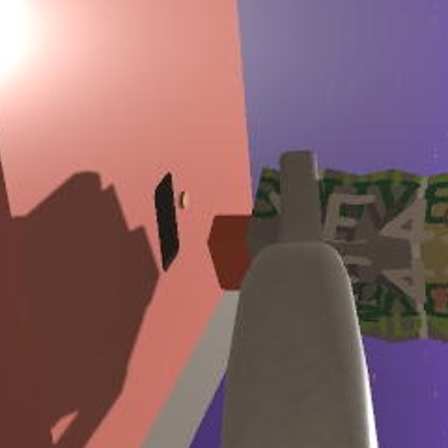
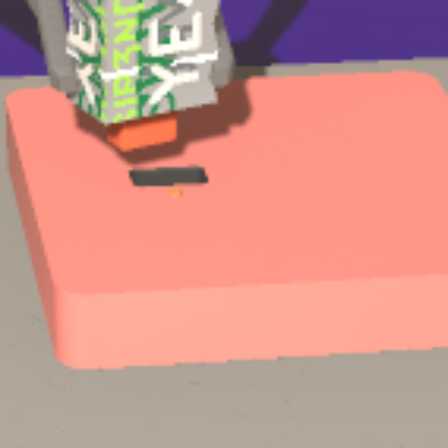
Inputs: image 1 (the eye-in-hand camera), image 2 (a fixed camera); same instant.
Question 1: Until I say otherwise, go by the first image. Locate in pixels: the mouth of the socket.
(167, 222)
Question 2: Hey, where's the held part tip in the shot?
(217, 252)
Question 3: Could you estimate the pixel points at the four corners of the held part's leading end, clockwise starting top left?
(214, 215), (227, 262), (220, 289), (206, 242)
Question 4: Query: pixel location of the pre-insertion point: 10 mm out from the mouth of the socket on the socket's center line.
(253, 225)
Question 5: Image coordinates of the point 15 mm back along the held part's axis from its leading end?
(347, 256)
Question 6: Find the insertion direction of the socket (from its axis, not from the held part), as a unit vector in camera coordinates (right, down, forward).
[-0.98, -0.05, 0.20]
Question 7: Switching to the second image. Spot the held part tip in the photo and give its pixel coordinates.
(141, 140)
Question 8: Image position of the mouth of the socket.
(168, 176)
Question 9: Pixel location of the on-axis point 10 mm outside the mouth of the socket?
(168, 106)
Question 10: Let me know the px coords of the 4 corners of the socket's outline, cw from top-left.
(130, 170), (200, 166), (207, 182), (135, 186)
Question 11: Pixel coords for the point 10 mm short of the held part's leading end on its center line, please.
(142, 69)
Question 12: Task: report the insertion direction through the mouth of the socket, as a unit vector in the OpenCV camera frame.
[-0.02, 0.82, 0.57]
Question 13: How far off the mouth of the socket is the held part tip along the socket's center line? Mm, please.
5.5 mm
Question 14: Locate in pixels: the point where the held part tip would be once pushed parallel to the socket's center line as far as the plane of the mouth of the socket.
(141, 178)
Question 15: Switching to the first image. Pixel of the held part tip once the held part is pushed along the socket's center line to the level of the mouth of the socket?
(171, 250)
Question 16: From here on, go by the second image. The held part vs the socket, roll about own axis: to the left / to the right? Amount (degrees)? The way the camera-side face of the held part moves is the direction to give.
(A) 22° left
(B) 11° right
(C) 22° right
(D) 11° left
C
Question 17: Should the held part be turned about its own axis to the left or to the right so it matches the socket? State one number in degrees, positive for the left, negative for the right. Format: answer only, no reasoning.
22
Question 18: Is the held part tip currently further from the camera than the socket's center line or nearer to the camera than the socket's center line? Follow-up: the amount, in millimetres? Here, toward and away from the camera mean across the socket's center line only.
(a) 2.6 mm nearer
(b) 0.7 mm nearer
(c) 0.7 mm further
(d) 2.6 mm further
b
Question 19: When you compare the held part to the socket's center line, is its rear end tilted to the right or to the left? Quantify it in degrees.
1° right
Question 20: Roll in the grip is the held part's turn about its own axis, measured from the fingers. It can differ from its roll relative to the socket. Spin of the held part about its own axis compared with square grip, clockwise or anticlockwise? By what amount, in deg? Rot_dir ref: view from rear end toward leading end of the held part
22° anticlockwise
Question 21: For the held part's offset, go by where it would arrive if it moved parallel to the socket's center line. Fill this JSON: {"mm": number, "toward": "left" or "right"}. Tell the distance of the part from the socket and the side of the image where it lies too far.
{"mm": 3.7, "toward": "left"}
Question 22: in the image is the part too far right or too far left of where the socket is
too far left
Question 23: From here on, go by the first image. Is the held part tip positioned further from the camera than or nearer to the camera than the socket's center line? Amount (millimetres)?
1.9 mm further
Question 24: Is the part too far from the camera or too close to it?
Too far from the camera, by 1.9 mm.
